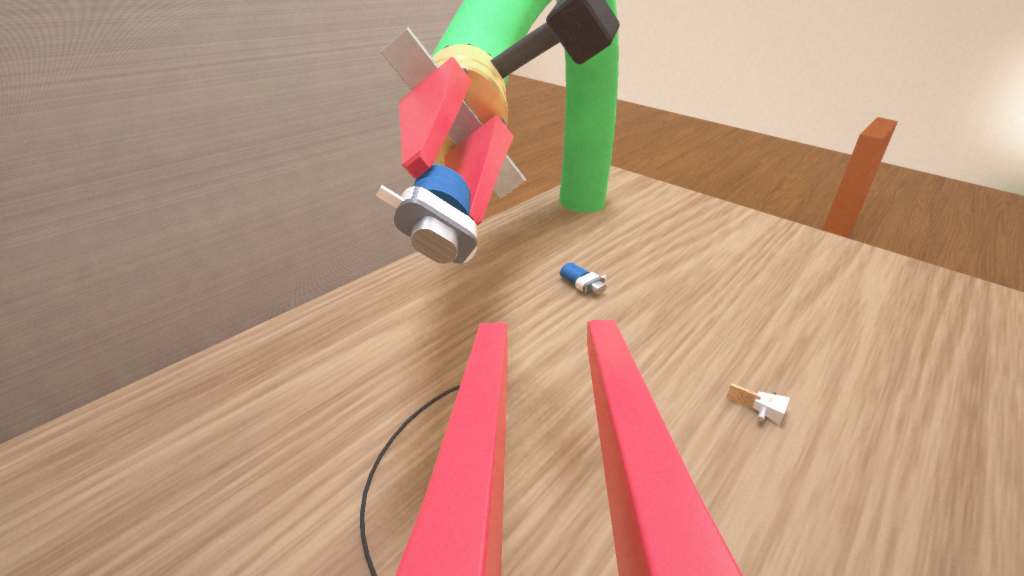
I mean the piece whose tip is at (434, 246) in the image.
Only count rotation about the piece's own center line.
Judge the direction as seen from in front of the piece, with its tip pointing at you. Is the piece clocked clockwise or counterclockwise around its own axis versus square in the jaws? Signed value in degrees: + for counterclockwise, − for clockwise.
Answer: 16.3
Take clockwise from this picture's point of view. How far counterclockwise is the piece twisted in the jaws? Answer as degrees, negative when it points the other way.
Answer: 16.3
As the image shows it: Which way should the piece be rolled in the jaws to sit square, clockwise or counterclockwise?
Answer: Clockwise
